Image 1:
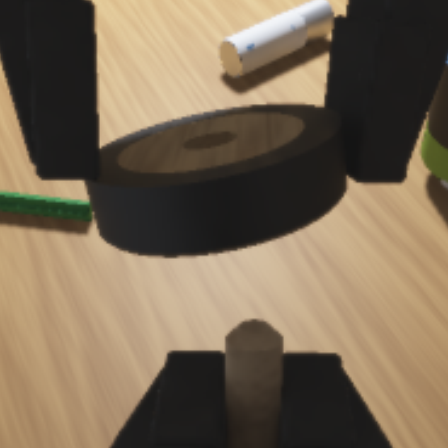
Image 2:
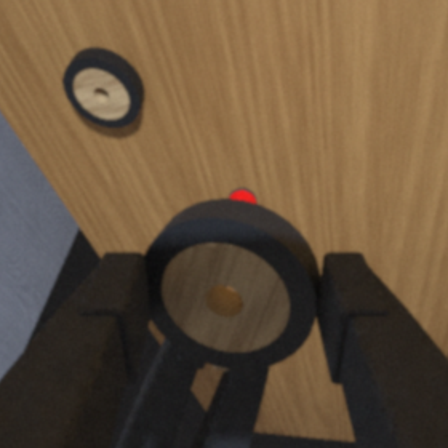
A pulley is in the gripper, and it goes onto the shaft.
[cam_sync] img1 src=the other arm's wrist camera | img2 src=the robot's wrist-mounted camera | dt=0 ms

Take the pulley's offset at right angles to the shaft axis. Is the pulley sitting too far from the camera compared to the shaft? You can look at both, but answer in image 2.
No
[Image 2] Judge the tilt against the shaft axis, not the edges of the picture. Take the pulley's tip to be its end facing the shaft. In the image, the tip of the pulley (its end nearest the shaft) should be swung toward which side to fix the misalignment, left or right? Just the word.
left
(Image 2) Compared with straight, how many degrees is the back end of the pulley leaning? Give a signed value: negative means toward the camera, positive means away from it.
+1.8°
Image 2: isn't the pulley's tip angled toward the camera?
yes
